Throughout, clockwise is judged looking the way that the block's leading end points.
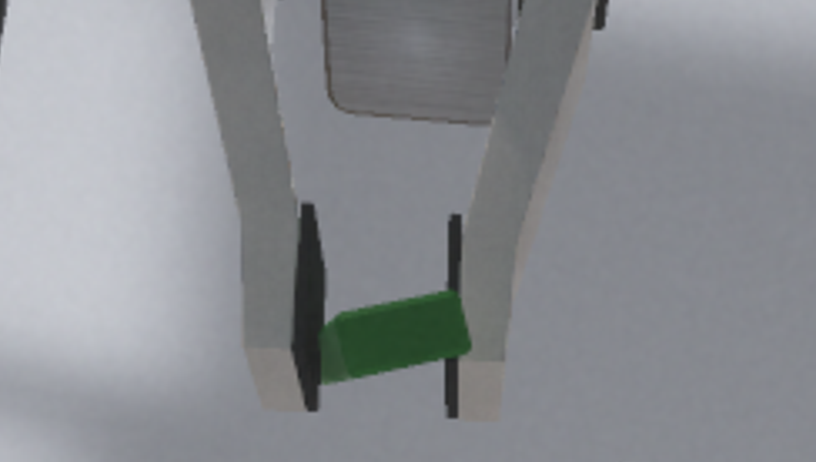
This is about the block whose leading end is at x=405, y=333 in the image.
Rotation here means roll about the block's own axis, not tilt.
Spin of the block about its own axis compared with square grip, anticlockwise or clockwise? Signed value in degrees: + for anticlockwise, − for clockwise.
-16
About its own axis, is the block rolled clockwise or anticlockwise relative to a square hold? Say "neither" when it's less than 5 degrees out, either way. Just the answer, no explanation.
Clockwise
